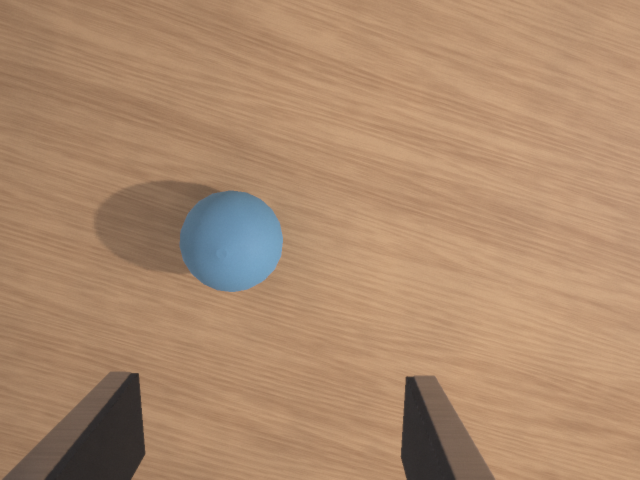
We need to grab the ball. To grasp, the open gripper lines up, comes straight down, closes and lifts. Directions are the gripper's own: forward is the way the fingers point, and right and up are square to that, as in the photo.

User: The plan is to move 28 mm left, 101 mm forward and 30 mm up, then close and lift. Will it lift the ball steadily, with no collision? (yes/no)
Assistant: yes

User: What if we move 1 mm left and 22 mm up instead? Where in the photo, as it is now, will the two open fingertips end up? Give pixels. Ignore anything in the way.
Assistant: [131, 327] and [404, 330]

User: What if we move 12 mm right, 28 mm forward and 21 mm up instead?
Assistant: [216, 290] and [430, 293]

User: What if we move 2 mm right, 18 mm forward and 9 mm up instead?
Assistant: [171, 345] and [398, 348]

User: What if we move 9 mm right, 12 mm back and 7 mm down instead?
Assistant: [166, 476] and [452, 479]

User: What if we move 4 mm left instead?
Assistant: [128, 413] and [388, 416]

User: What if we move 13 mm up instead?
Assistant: [138, 362] and [406, 365]
